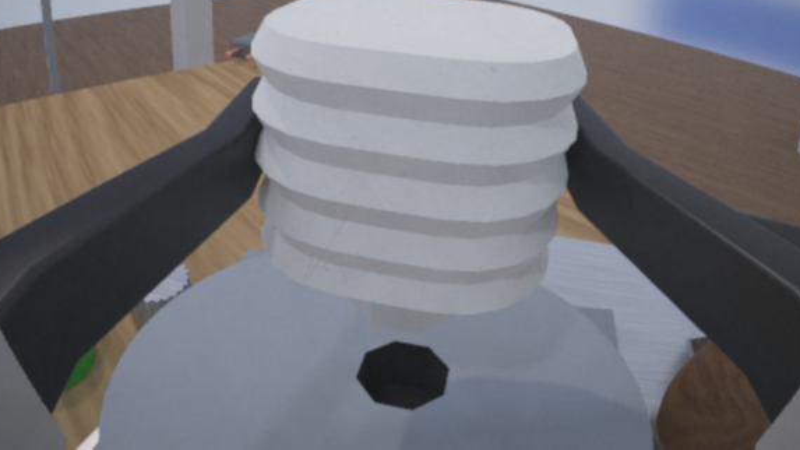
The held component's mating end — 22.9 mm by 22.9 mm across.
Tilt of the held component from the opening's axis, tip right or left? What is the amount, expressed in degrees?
0 deg
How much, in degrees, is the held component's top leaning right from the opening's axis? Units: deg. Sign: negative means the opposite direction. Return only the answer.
0
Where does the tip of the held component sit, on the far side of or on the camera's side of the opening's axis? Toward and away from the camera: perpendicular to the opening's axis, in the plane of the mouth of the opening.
Camera's side
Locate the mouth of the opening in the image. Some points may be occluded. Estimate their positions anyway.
(403, 373)
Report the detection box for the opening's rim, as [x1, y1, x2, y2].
[357, 341, 448, 409]
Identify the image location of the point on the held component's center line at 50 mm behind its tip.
(421, 77)
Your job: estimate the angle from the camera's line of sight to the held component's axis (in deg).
48 deg
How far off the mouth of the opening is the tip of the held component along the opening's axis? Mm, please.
34.2 mm
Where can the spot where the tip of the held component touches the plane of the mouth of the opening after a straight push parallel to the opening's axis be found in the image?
(397, 390)
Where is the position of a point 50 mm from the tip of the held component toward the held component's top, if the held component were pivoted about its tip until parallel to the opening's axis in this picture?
(420, 77)
